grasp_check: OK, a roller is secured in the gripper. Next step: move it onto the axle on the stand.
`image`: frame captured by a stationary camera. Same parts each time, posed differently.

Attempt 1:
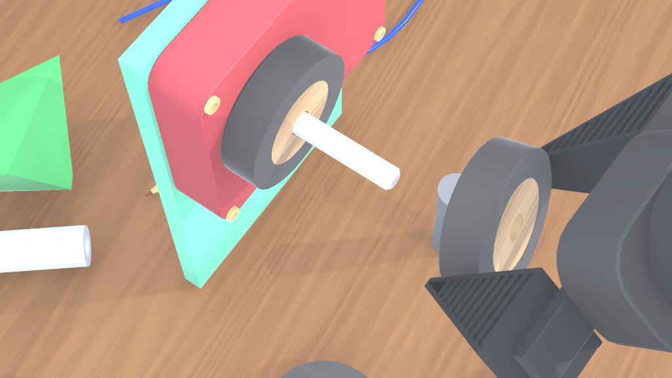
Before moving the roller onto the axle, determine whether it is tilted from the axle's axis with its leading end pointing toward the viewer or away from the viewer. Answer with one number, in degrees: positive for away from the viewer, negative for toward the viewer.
+13
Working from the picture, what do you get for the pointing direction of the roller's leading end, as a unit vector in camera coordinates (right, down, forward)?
[-0.84, -0.29, 0.46]

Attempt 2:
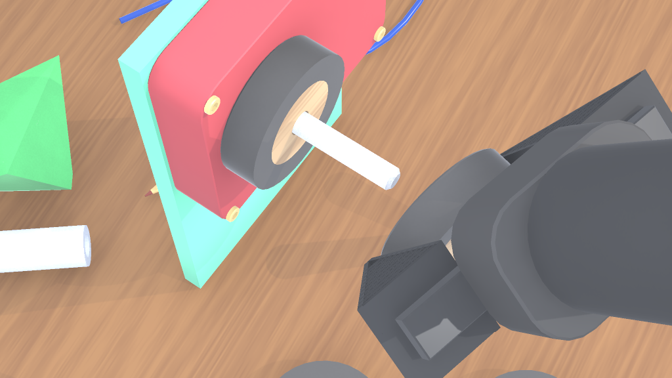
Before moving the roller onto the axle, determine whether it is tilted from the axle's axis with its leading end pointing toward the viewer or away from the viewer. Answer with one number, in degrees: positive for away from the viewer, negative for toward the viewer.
+5
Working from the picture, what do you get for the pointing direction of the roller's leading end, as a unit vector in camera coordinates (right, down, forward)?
[-0.66, -0.67, 0.33]

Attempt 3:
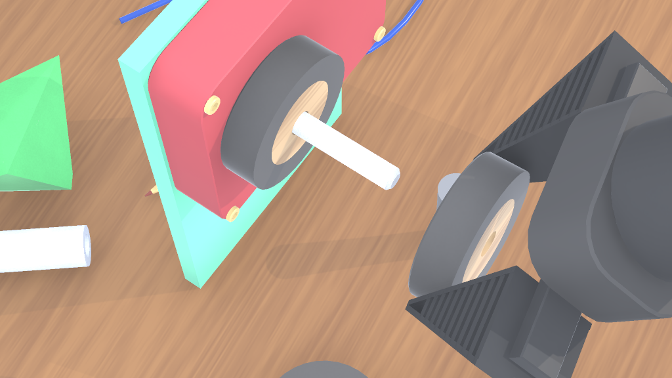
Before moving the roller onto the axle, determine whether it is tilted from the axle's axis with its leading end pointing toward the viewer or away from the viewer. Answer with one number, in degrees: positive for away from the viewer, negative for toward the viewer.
+3
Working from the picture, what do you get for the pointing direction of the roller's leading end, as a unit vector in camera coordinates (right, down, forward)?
[-0.83, -0.47, 0.31]

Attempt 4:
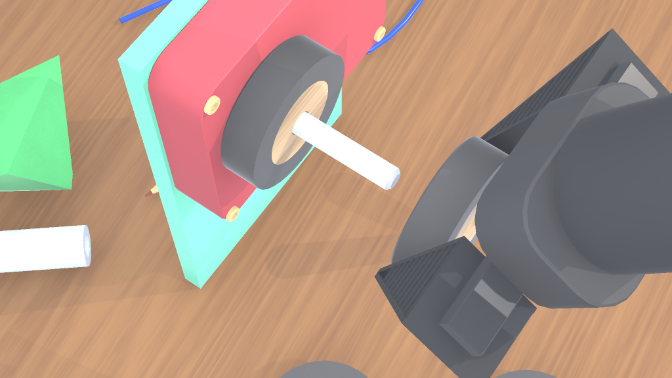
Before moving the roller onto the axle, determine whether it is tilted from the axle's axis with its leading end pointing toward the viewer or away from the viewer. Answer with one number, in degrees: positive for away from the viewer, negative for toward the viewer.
0
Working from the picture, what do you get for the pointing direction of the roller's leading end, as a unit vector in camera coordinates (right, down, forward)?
[-0.82, -0.51, 0.26]

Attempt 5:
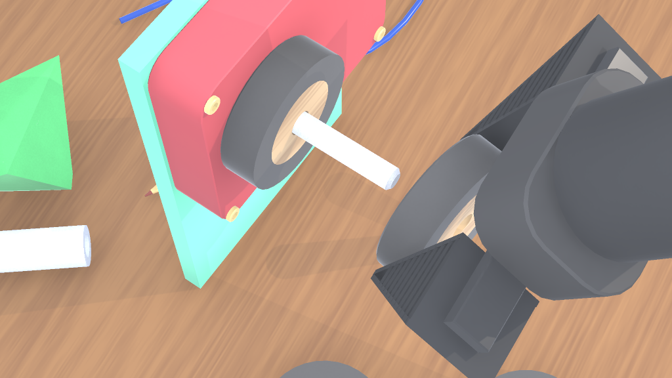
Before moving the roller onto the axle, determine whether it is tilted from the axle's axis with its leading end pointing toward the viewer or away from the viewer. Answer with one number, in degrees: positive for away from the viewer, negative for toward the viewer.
+3
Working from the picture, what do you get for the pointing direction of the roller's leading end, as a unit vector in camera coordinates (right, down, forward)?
[-0.73, -0.61, 0.31]

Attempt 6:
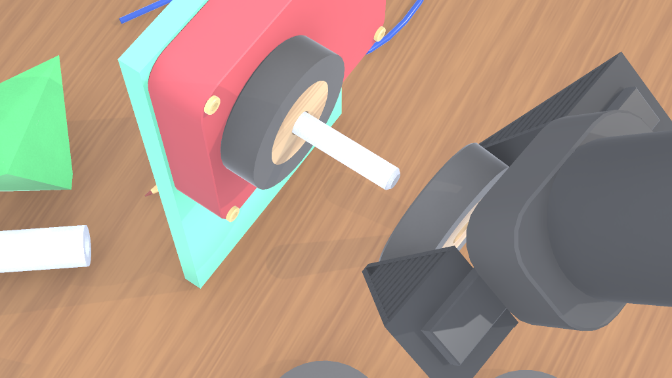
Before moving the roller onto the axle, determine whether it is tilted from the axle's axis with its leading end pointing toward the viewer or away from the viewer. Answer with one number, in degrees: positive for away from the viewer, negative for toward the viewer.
-1
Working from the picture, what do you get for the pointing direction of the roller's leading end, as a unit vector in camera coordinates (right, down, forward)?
[-0.77, -0.60, 0.23]

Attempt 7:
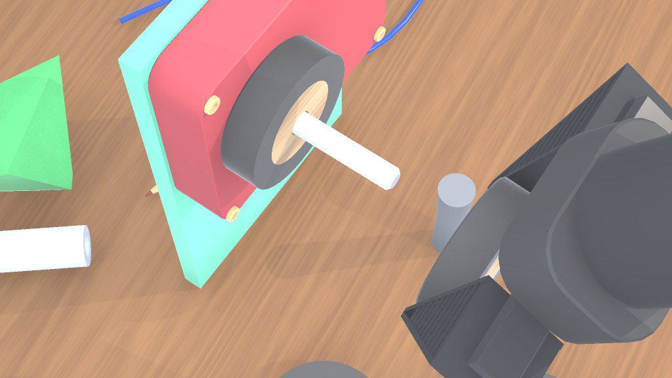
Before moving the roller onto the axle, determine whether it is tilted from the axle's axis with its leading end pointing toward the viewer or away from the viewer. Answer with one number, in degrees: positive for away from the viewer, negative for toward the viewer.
-2
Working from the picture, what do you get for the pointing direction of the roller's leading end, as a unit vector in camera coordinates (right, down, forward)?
[-0.80, -0.55, 0.23]

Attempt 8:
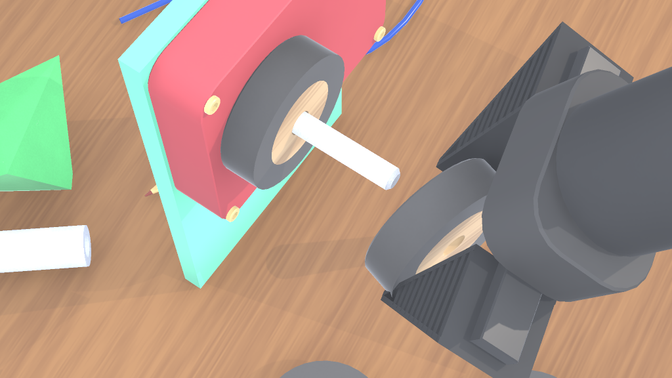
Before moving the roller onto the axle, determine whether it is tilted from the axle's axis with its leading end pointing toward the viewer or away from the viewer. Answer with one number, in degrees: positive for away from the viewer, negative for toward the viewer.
+6
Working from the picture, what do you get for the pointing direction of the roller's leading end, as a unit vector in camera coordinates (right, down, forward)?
[-0.62, -0.70, 0.34]
